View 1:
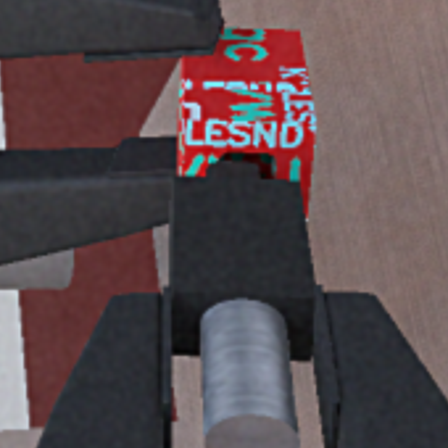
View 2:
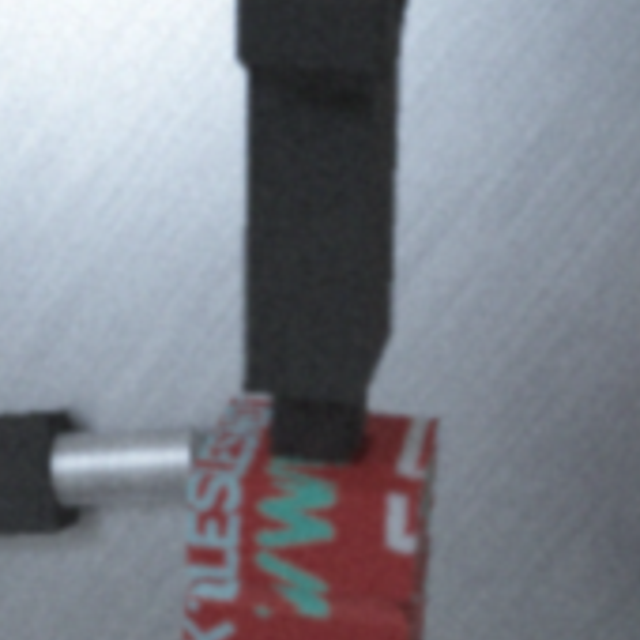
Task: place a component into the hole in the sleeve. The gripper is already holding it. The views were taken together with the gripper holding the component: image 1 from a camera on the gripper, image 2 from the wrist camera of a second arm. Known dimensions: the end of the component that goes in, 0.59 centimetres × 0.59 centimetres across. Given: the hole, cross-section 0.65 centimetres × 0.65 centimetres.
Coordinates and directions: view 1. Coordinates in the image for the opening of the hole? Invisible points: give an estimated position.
(246, 176)
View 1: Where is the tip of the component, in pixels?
(231, 178)
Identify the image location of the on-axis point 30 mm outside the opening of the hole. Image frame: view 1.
(262, 351)
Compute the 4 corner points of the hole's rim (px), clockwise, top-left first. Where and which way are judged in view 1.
(218, 151), (277, 153), (273, 201), (215, 199)
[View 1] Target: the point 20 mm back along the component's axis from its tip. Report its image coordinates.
(239, 282)
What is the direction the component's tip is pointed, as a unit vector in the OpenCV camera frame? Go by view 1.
[0.05, -0.45, 0.89]
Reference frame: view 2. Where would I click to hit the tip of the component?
(318, 450)
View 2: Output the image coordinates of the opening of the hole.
(320, 444)
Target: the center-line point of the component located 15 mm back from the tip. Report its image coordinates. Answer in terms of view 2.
(323, 227)
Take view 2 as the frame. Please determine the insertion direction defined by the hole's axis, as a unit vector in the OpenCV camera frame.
[-0.04, 0.96, 0.29]
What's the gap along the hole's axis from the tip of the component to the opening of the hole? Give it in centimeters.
0.02 cm
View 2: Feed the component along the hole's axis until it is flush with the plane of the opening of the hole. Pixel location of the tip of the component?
(318, 453)
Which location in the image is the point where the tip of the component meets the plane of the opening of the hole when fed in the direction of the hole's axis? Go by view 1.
(231, 177)
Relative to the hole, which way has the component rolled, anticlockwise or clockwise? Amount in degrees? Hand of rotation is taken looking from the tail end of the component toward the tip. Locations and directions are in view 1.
0.8 degrees clockwise
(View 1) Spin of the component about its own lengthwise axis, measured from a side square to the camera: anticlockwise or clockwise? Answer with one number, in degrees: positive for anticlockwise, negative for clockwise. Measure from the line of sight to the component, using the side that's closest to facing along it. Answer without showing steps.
-7.7
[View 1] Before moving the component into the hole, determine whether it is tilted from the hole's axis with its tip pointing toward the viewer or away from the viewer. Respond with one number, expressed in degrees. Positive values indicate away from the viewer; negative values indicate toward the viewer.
1.9
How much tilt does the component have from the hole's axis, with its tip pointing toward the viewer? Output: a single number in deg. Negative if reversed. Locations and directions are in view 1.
-1.9
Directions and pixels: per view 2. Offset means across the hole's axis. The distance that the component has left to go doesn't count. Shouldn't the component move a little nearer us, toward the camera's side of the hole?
No
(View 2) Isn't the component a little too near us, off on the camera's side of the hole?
Yes
